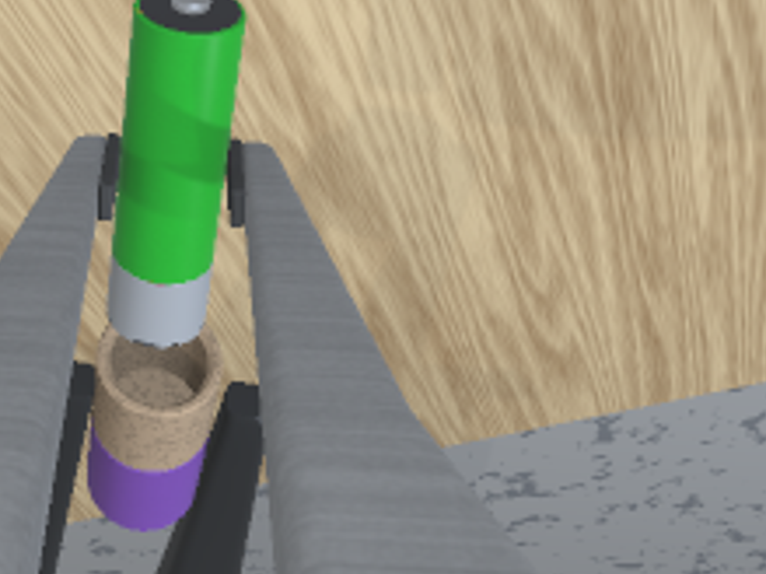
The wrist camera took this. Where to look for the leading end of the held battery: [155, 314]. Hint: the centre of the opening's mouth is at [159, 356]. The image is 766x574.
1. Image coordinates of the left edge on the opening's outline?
[111, 349]
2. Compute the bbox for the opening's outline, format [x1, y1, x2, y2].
[110, 313, 208, 402]
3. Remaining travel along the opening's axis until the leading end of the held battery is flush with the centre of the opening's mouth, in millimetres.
13 mm
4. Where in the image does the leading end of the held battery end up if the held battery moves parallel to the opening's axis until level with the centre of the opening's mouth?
[149, 360]
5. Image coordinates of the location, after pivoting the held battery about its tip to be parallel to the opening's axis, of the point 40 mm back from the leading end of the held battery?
[180, 133]
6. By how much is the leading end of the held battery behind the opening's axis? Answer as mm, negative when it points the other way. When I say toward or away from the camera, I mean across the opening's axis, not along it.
-1
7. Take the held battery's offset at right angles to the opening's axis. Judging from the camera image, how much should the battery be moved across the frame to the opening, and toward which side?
2 mm toward the right
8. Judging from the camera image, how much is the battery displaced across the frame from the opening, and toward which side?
2 mm toward the left
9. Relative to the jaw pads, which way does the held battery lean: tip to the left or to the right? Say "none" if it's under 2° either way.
Left
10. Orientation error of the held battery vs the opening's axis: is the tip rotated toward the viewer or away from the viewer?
Toward
